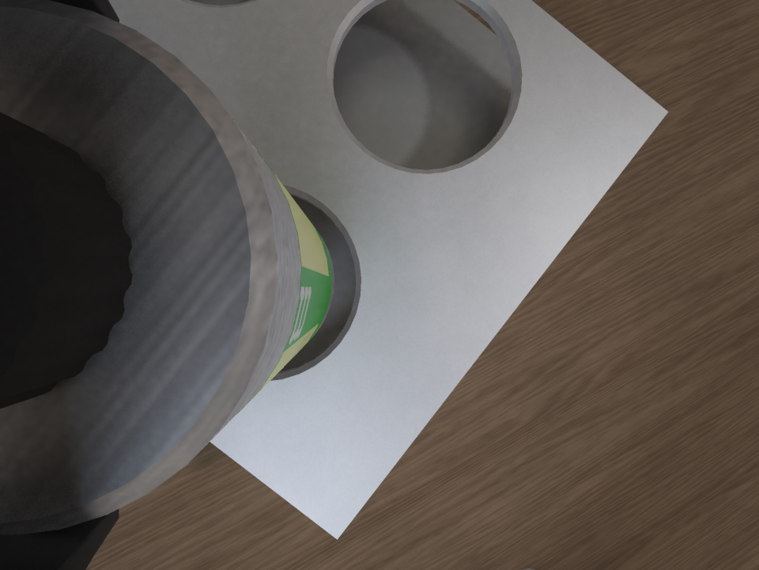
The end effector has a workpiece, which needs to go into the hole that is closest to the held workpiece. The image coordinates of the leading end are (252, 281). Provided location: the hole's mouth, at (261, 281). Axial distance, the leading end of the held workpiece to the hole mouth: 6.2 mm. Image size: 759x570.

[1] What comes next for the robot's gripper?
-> It's lined up and straight, so push it straight in.

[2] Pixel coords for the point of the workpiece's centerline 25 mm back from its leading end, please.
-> (230, 279)

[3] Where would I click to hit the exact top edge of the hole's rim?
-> (261, 187)

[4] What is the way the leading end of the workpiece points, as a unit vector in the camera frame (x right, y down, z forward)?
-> [-0.04, 0.01, 1.00]

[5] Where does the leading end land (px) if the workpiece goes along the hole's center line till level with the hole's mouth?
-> (256, 281)

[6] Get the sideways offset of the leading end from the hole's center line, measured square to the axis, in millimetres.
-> 1.7
